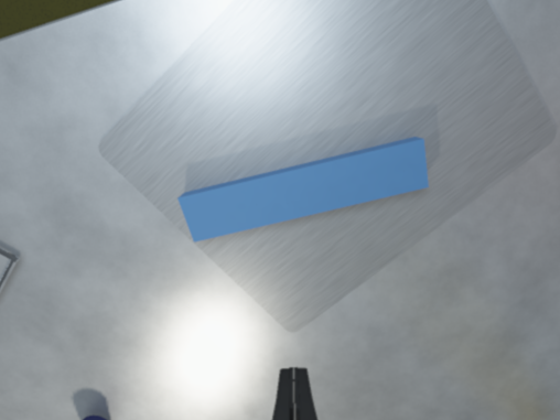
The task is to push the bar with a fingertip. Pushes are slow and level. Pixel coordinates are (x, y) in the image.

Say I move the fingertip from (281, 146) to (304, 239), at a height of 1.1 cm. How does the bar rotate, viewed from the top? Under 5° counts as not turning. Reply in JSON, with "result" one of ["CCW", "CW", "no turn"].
{"result": "CCW"}

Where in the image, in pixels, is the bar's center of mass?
(303, 189)

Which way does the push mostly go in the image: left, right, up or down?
down
